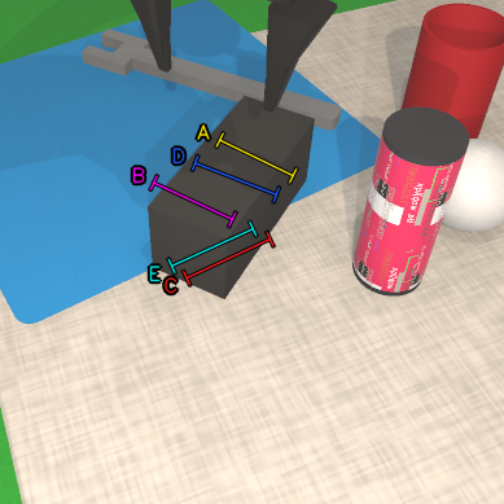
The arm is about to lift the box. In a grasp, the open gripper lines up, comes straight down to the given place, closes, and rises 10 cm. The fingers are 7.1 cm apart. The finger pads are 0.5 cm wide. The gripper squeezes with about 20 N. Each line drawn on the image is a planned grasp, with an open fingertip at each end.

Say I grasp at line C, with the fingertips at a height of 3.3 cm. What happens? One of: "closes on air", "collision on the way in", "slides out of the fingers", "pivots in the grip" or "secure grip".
slides out of the fingers
